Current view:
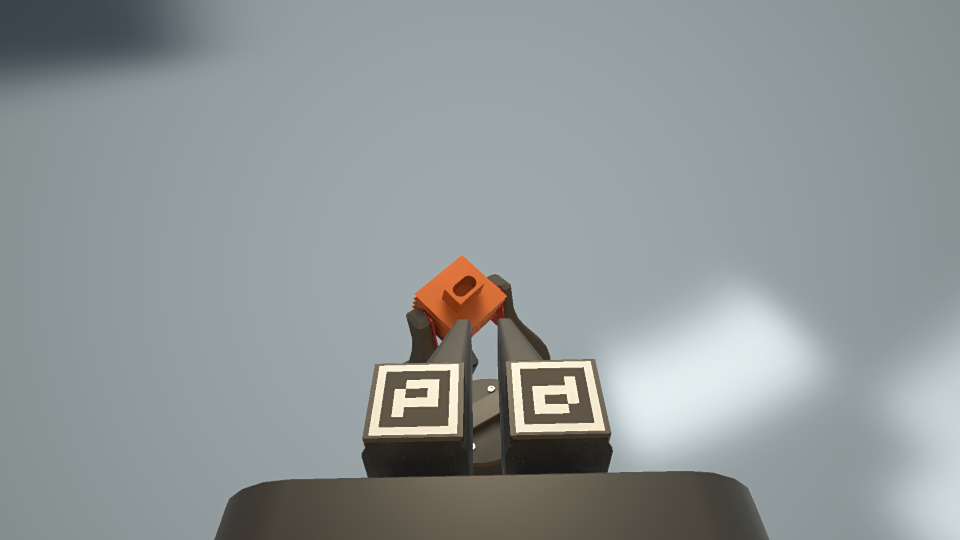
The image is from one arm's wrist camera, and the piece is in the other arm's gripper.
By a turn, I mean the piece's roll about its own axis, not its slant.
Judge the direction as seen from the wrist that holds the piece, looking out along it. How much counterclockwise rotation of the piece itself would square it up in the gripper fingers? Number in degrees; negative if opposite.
16
